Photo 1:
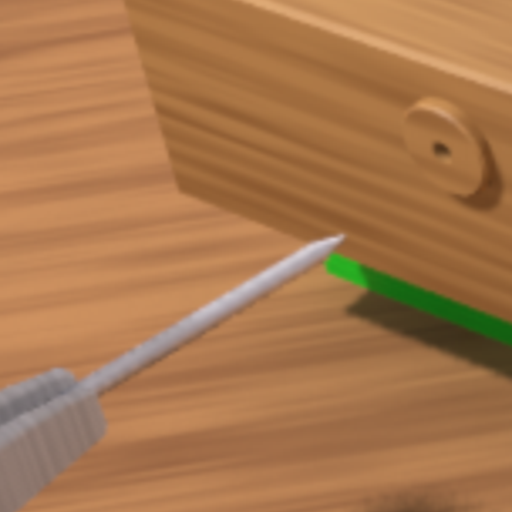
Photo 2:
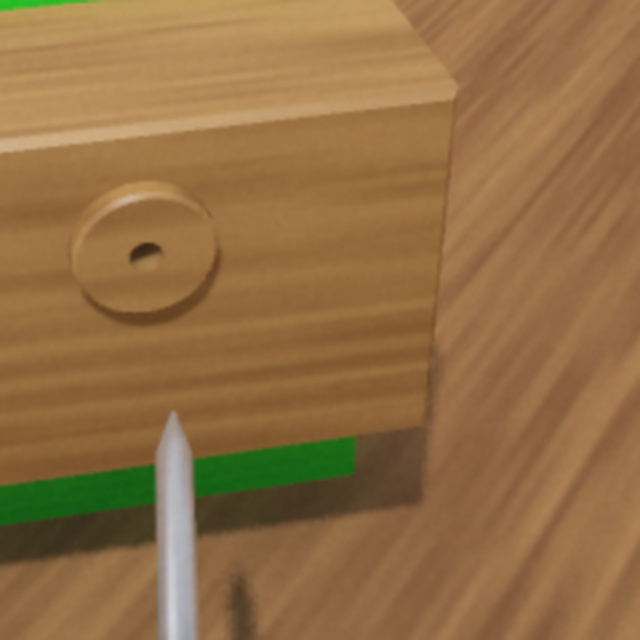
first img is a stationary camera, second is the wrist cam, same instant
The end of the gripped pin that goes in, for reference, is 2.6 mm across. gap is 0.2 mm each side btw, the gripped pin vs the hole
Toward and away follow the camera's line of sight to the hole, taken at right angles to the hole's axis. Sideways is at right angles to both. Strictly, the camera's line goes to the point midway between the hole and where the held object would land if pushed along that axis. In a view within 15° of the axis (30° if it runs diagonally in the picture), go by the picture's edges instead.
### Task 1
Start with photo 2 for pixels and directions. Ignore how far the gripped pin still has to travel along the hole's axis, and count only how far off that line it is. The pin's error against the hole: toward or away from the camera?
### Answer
Away

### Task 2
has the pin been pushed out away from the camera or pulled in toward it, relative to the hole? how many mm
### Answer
pushed out away from the camera, 1.6 mm

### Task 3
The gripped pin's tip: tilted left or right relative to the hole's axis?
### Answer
right
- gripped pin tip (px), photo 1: [345, 236]
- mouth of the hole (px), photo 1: [442, 152]
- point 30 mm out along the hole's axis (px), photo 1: [262, 298]
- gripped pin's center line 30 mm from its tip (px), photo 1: [119, 371]
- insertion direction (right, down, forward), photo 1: [0.55, -0.55, 0.63]
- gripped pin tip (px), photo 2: [173, 413]
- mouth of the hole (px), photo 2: [146, 256]
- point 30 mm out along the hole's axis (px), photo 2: [244, 552]
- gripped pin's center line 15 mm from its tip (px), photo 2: [177, 589]
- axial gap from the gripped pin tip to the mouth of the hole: 1.56 cm
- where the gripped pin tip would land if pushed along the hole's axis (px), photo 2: [130, 277]
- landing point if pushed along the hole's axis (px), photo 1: [436, 162]

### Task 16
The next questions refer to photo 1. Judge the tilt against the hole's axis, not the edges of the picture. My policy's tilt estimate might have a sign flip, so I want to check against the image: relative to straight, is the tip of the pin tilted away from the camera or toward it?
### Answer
The tip is tilted toward the camera.

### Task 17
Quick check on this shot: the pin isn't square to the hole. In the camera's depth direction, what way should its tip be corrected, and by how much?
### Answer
Away from the camera, 9°
